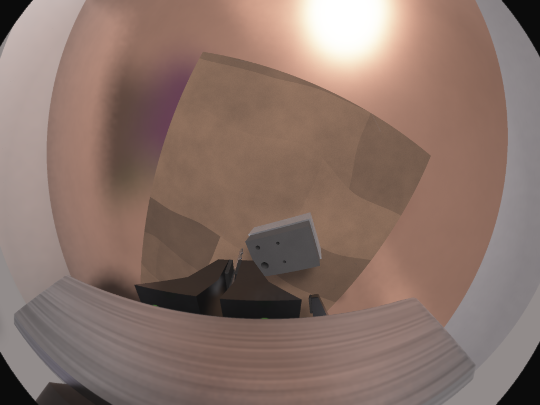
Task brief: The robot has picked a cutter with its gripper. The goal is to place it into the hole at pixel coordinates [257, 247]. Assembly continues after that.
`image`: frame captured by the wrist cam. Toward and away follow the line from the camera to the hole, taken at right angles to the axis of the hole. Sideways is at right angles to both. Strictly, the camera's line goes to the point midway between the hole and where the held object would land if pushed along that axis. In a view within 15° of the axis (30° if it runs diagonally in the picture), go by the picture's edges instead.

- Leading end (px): (242,250)
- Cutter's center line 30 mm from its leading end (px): (235,273)
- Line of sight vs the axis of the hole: 31.2 degrees
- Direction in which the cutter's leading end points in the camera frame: [0.00, -0.19, 0.98]
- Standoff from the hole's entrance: 21.0 mm
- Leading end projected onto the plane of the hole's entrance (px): (250,238)

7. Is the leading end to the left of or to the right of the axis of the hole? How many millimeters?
Left, 8.8 mm

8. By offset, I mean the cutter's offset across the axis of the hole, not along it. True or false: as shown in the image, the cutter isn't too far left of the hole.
False

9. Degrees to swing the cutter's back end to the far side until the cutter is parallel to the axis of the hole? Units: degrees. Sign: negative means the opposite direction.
8.1

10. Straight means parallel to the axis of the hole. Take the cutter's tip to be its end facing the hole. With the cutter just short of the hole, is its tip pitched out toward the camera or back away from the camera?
Back away from the camera

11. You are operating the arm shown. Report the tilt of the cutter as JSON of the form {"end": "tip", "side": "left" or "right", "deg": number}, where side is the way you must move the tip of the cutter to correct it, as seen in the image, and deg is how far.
{"end": "tip", "side": "right", "deg": 10.4}

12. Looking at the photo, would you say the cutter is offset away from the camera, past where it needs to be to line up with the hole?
No

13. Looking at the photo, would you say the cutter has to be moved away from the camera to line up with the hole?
Yes
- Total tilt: 13.2 degrees
